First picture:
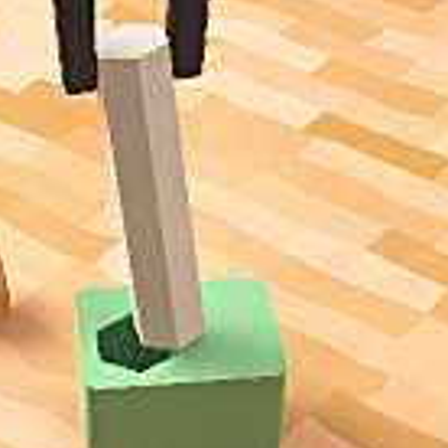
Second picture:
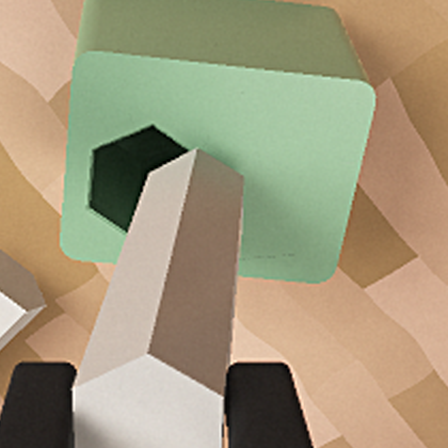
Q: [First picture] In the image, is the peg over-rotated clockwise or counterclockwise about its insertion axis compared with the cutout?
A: counterclockwise

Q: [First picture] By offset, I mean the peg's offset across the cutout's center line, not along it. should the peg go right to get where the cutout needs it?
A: no

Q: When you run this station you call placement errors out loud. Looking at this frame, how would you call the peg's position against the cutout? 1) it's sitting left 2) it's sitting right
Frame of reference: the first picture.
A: 2

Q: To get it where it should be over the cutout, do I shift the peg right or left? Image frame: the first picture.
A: left

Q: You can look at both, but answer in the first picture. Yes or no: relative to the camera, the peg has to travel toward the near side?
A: Yes

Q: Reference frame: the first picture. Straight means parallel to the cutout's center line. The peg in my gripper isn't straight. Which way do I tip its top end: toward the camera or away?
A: Toward the camera.

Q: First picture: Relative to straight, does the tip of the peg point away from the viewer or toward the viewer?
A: toward

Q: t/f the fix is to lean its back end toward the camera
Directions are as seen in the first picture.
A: true

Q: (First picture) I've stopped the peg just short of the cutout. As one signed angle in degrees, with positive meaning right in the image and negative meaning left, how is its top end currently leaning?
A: -7.4°

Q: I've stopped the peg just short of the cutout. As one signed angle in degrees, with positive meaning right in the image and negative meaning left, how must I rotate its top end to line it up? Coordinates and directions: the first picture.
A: 7.4°

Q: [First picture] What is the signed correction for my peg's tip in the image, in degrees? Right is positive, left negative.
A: -7.4°
